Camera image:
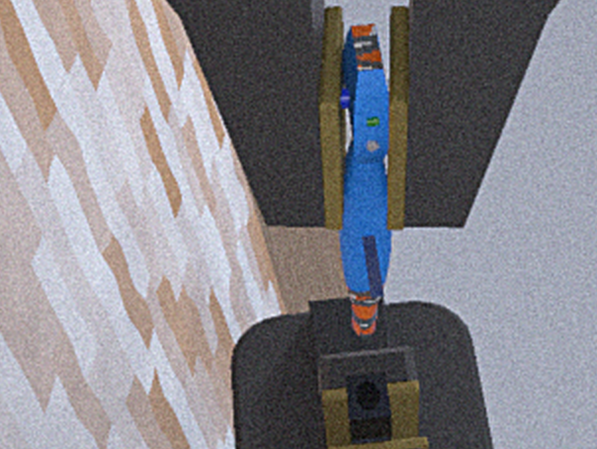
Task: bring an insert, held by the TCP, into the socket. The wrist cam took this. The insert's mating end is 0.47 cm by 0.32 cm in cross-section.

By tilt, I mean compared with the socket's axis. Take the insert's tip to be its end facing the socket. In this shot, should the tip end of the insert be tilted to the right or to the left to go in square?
It should be tilted to the right.
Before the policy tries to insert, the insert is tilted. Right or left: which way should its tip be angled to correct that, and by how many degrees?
Right, 1.9 degrees
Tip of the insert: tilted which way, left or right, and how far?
1.9° to the left
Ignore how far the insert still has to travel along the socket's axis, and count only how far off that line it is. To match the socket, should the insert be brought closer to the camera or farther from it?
Closer
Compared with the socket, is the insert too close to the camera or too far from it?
Too far
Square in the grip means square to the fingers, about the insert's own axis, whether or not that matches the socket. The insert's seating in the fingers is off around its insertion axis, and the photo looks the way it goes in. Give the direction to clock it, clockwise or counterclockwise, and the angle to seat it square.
clockwise, 7.9°
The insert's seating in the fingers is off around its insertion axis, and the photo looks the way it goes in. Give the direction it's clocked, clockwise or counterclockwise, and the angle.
counterclockwise, 7.9°
